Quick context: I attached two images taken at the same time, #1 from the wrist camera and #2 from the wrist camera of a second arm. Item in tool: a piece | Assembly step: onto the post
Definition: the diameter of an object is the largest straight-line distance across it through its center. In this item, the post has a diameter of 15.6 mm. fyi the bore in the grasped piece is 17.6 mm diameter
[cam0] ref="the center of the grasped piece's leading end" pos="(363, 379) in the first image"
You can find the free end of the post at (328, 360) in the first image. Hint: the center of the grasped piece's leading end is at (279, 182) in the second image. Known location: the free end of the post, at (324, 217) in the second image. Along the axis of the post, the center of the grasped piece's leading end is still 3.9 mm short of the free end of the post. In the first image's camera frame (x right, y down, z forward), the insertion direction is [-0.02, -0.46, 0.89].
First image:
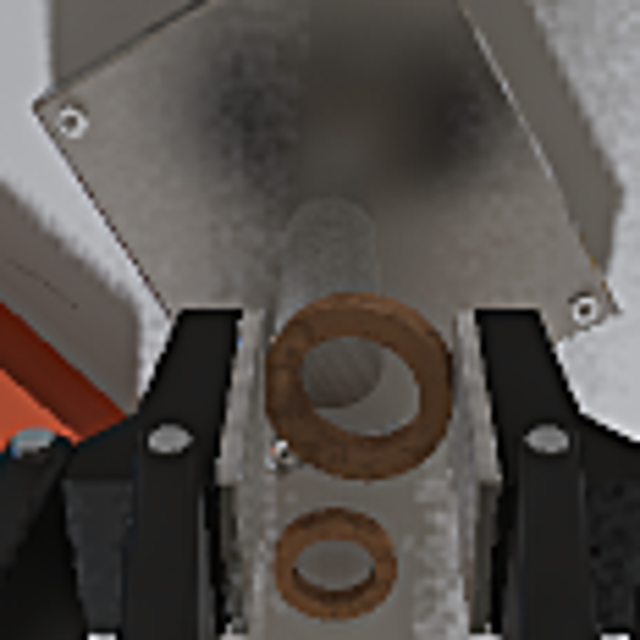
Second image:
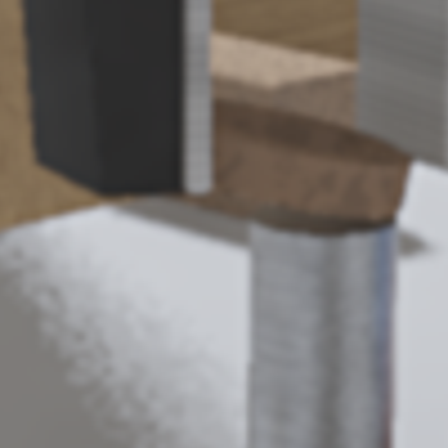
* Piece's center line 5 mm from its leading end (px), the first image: (355, 395)
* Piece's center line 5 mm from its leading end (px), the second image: (289, 135)
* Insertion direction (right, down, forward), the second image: [-0.01, 0.99, 0.14]
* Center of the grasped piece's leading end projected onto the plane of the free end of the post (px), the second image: (278, 219)
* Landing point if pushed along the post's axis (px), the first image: (362, 365)

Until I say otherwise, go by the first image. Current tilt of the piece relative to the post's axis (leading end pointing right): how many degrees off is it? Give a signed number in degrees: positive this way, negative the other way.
+13

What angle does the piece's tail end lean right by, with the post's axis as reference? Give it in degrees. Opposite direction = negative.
-13

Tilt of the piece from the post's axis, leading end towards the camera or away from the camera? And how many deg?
Away, 1°

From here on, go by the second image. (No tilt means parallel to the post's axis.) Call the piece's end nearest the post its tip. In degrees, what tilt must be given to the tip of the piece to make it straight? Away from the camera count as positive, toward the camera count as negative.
+4°
